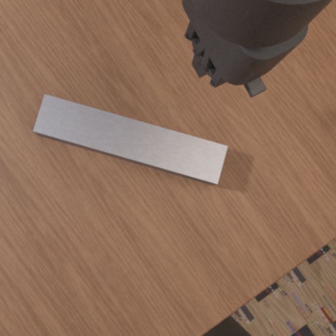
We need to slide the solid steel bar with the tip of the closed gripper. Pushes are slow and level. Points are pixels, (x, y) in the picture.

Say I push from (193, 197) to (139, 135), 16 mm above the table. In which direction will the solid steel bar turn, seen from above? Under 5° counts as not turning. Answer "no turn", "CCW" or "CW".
CCW
